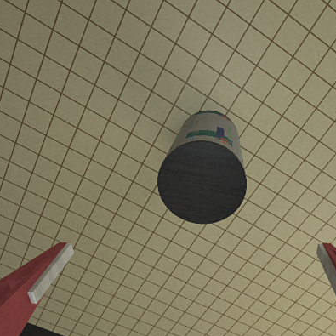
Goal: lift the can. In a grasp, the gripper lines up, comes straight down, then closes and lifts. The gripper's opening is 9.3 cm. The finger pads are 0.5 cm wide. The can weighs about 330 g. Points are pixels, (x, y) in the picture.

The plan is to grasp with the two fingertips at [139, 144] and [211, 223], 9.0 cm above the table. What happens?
It slips out as the fingers close.
